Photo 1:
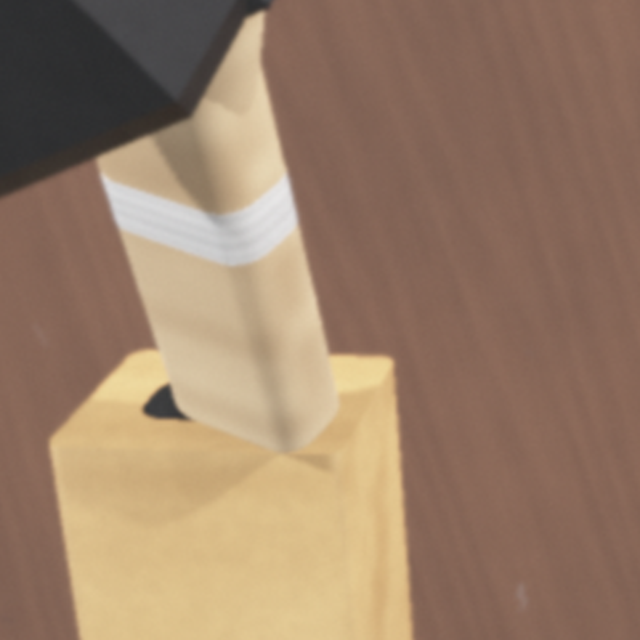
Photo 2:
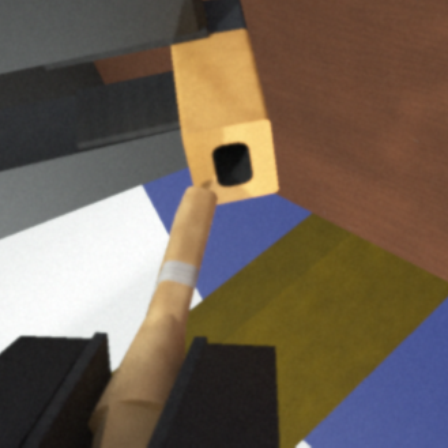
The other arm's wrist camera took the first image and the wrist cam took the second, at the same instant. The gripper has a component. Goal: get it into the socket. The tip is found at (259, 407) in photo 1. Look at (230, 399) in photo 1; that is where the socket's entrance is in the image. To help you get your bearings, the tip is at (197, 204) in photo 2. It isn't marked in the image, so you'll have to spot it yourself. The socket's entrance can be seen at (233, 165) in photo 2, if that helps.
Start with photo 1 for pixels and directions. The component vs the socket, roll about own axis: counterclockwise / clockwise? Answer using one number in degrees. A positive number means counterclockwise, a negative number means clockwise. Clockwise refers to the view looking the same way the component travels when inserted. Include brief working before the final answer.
Across its tip, its midline runs from (230, 436) to (287, 379)
Matched to the socket, that would run from (246, 439) to (271, 376)
So it's rolled about 24° clockwise
Answer: -24

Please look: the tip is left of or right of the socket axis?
Right

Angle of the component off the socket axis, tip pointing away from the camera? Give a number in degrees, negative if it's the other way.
17

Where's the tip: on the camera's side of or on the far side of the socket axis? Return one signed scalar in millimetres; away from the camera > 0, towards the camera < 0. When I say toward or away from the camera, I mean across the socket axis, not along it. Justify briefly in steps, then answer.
Photo 1: tip at (259, 407), socket at (230, 399)
Photo 2: tip at (197, 204), socket at (233, 165)
Let g be the gap along the axis, d the offset away from photo 1's camera, and s the offset to the right in photo 1
s ≈ 1.2 mm
In photo 1 it looks -0.5 mm out along the axis: 0.9 g + 0.43 d = -0.5
In photo 2 it looks -4.8 mm across the axis (right is positive): 0.93 d + 0.36 s = -4.8
Solving: g = 2.1 mm, d = -5.6 mm
Answer: -5.6

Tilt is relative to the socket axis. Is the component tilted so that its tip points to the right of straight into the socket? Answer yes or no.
yes

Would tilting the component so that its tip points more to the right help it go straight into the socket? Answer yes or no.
no

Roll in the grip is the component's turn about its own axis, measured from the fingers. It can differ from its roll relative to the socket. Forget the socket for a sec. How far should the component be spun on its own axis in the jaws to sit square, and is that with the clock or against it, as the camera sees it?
24 degrees against the clock
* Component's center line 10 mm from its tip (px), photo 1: (207, 221)
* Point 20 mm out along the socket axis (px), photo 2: (260, 314)
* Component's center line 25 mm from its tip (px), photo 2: (138, 418)
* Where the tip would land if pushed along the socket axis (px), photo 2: (195, 190)
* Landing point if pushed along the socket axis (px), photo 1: (264, 452)

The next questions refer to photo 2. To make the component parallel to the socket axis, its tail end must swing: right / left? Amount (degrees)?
Right, 18°

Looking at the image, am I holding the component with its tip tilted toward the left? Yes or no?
No
